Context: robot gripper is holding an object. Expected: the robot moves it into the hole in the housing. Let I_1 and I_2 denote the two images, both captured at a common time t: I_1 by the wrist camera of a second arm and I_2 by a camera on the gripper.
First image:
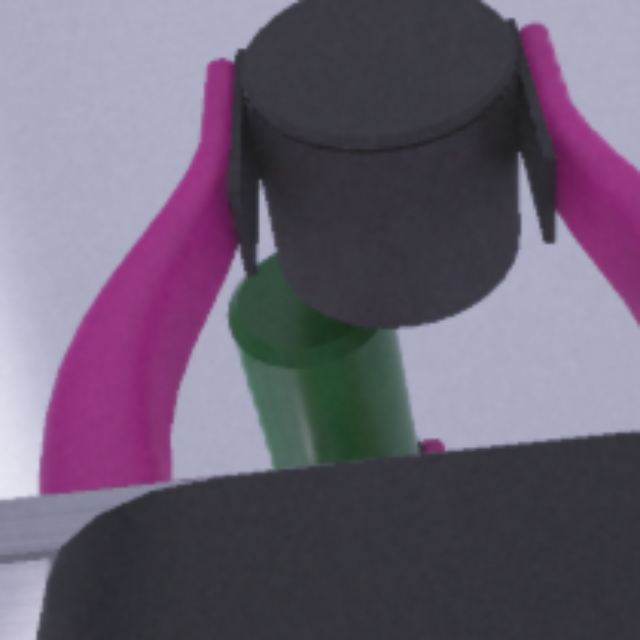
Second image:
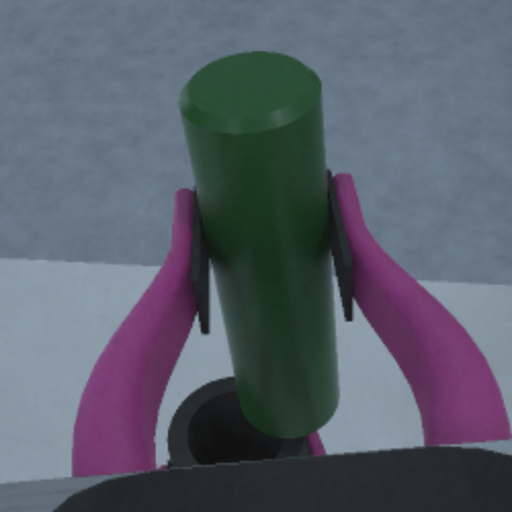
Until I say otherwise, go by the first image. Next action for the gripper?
Swing the object's back end 2.1 deg left, pivoting on its tip. Move the object 14.6 mm right. Then guide it straight in.
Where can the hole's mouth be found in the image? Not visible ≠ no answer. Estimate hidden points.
(397, 234)
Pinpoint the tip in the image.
(306, 293)
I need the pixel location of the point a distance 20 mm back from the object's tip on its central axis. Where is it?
(327, 378)
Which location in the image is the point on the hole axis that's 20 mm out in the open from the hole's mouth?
(408, 325)
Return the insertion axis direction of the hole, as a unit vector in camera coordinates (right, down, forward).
[-0.10, -0.80, -0.59]
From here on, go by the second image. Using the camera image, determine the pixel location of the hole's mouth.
(236, 431)
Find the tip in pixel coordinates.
(289, 397)
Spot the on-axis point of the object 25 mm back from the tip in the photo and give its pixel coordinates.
(281, 333)
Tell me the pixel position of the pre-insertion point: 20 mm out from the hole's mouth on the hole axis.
(228, 383)
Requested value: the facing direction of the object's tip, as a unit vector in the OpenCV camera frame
[0.12, 0.76, 0.64]
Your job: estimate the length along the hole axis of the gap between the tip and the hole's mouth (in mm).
9.0
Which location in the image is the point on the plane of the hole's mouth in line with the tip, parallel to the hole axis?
(291, 419)
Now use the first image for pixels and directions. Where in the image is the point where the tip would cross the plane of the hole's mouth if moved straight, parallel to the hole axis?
(298, 250)
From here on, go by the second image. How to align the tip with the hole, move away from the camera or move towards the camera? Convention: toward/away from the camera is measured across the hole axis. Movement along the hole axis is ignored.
towards
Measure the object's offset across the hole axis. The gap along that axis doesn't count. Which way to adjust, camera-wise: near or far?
Near.
